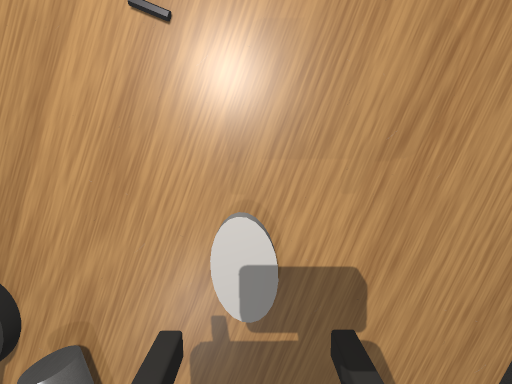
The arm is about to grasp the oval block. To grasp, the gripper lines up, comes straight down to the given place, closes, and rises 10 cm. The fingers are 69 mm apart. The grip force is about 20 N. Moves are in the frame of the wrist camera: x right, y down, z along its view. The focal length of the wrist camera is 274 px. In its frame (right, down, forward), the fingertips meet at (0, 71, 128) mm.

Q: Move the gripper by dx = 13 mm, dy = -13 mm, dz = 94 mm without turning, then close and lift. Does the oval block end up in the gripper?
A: No

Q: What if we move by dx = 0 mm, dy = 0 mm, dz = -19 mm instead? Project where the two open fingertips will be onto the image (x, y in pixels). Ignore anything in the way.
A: (170, 369) and (343, 368)

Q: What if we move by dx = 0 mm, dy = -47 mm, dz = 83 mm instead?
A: (211, 223) and (301, 223)

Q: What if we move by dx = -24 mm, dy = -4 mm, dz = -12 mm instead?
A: (120, 351) and (282, 349)

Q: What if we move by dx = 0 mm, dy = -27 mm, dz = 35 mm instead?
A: (198, 266) and (314, 265)
